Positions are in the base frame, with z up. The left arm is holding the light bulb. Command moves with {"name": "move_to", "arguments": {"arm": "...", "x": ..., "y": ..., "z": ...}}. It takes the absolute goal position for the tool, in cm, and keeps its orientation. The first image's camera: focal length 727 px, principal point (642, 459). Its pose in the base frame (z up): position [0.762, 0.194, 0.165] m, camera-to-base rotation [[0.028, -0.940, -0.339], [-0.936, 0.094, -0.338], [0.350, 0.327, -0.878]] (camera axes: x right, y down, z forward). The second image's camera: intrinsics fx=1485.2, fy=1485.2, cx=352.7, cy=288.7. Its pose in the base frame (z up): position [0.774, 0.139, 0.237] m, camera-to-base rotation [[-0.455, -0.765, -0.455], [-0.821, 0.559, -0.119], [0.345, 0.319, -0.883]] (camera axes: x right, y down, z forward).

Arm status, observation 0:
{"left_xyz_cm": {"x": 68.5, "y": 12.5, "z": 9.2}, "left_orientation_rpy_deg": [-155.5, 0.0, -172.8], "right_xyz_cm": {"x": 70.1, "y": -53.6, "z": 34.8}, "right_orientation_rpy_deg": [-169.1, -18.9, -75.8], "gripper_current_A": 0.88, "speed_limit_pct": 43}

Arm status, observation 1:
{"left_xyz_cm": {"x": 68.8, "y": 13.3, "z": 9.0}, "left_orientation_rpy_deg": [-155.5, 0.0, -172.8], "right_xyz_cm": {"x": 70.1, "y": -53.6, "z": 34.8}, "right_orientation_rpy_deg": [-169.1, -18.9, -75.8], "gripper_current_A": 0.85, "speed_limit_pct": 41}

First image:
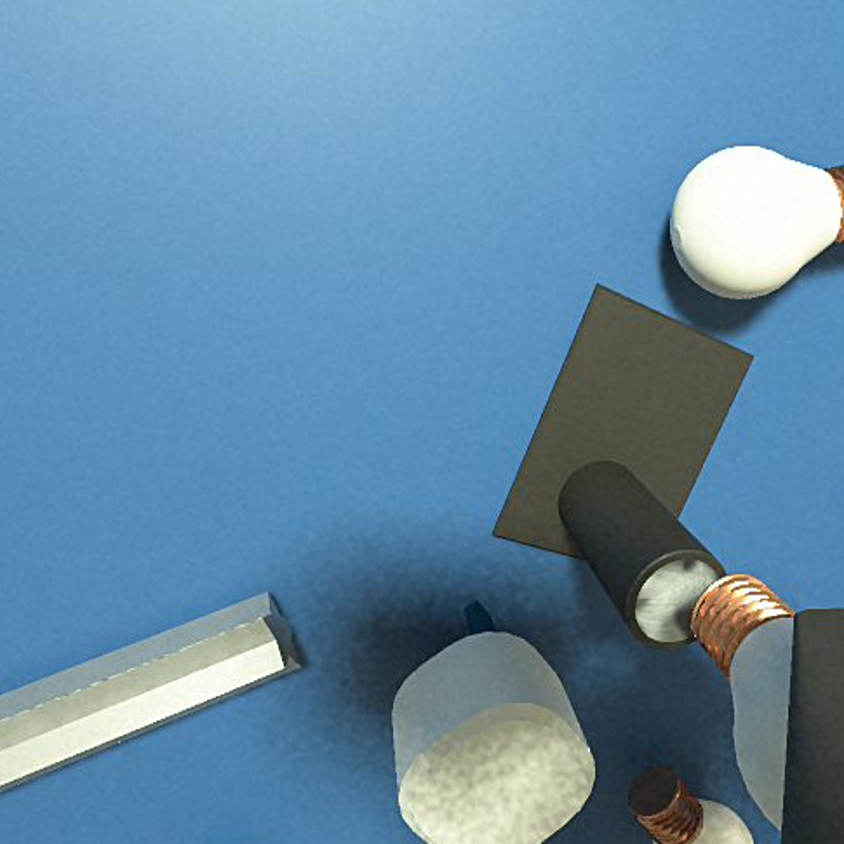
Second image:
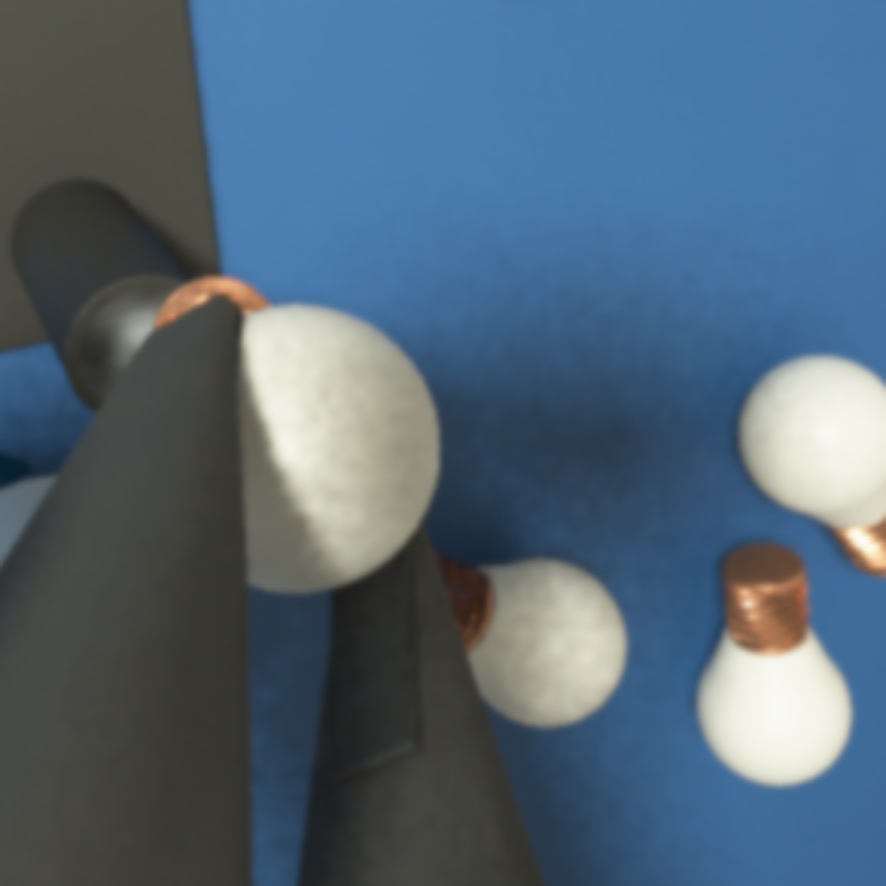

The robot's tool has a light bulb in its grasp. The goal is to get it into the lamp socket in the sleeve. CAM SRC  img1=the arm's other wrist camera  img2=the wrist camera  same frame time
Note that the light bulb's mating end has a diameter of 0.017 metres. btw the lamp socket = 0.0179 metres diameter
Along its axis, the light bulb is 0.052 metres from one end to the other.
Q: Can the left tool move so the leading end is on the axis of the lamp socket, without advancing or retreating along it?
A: {"name": "move_to", "arguments": {"arm": "left", "x": 68.9, "y": 14.2, "z": 9.0}}
